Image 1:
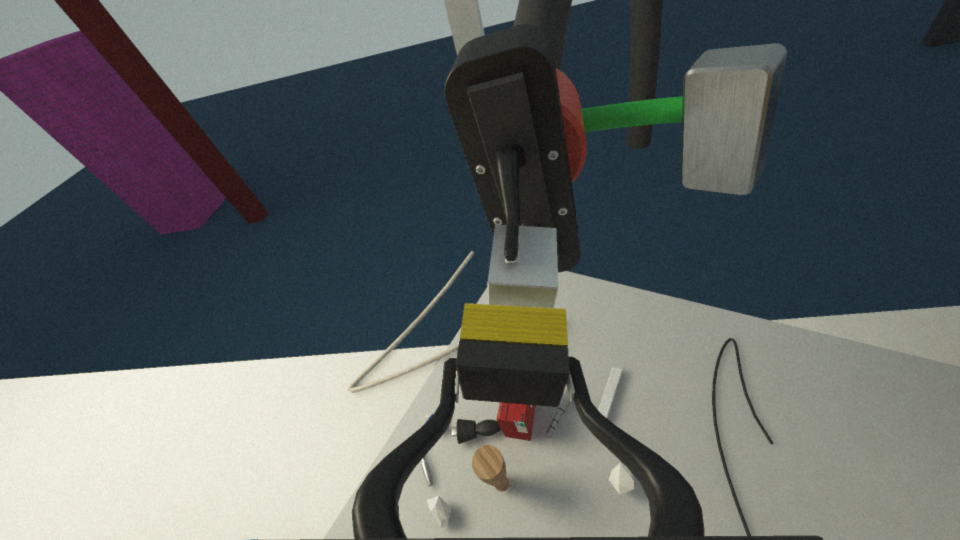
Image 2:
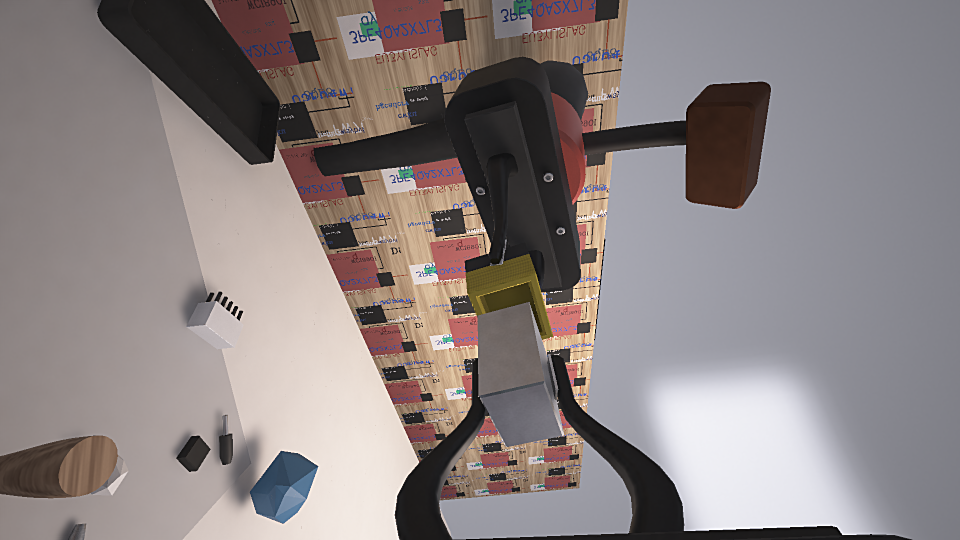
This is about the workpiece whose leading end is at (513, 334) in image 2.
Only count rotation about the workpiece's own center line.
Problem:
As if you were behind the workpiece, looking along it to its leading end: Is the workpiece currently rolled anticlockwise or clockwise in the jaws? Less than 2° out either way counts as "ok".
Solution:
anticlockwise
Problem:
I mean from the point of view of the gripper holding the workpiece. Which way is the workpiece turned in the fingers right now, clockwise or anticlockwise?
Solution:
anticlockwise
